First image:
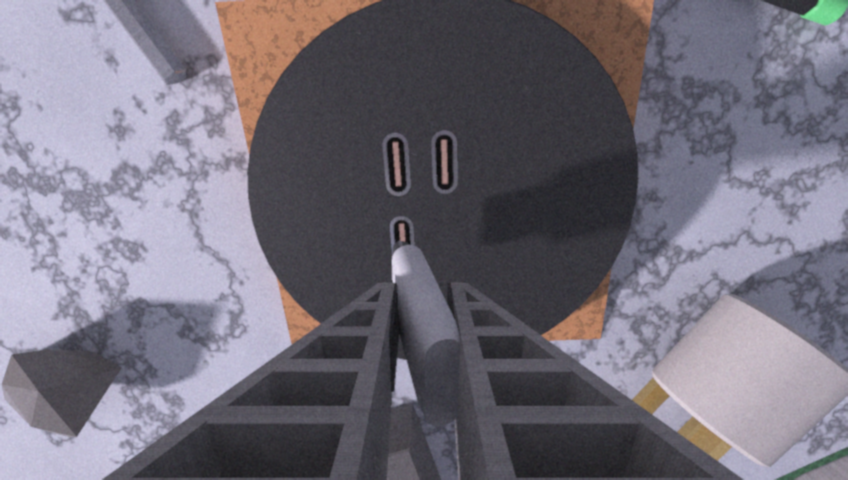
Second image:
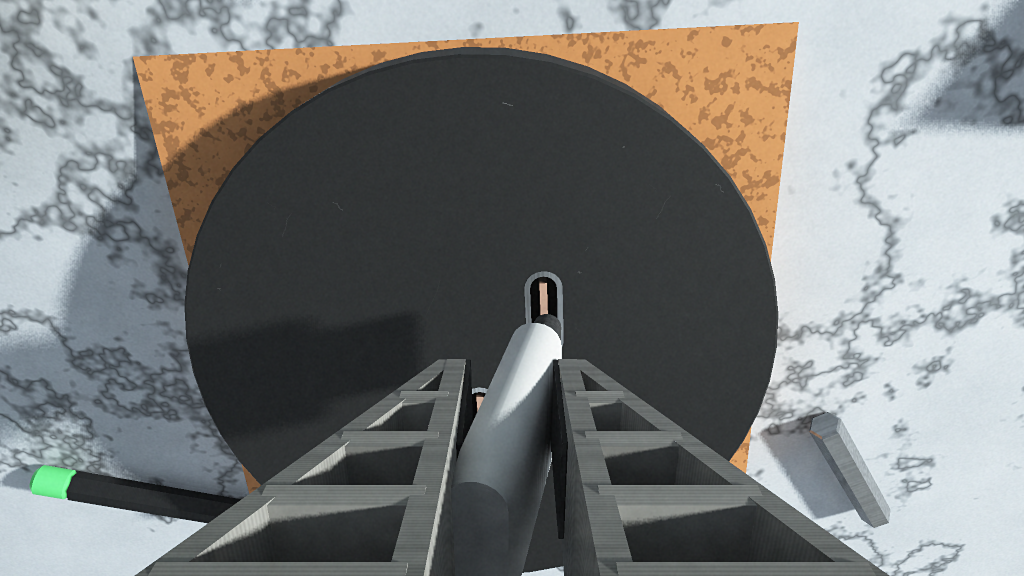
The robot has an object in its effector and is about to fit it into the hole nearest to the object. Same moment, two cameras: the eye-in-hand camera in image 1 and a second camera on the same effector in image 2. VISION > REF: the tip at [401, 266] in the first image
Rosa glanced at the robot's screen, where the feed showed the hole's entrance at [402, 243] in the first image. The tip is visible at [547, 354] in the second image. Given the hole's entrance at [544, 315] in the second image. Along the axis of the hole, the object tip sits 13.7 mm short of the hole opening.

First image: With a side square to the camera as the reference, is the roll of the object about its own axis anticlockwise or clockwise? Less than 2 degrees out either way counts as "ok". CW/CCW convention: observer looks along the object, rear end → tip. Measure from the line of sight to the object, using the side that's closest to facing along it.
clockwise
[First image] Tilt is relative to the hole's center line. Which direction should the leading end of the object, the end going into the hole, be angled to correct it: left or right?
right
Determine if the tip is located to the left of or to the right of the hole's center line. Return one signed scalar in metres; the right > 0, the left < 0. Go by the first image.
0.0001
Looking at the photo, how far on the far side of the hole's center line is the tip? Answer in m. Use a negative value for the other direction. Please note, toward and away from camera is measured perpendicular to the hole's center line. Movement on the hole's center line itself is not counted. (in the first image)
-0.0001
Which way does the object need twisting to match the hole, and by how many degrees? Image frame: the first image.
Counterclockwise, 3°
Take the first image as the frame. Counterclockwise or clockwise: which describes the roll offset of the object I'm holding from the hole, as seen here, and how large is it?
Clockwise, 3°.
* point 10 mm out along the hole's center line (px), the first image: [401, 259]
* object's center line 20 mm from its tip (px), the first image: [416, 309]
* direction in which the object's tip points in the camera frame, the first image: [-0.21, -0.41, 0.88]
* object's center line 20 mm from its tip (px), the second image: [522, 427]
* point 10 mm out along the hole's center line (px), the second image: [546, 342]
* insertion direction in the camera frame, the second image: [0.00, -0.42, 0.91]
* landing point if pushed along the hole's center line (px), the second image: [543, 315]
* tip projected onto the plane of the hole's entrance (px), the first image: [403, 243]
